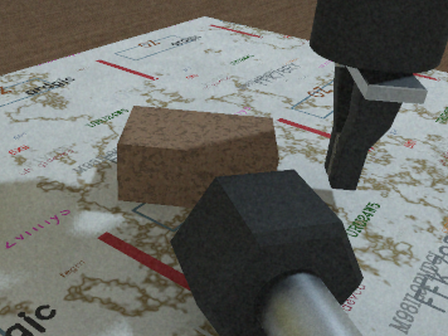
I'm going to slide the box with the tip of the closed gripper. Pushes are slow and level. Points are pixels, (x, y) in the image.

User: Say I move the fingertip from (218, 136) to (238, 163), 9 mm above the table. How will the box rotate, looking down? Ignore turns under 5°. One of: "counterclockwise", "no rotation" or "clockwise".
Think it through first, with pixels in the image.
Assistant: In the image, it goes mostly down.
The center of mass is at (197, 157). Projected to the push's height, it's at (196, 168).
The push's line passes right of the center of mass.
Pushing down, right of the center of mass, turns it clockwise.
Answer: clockwise
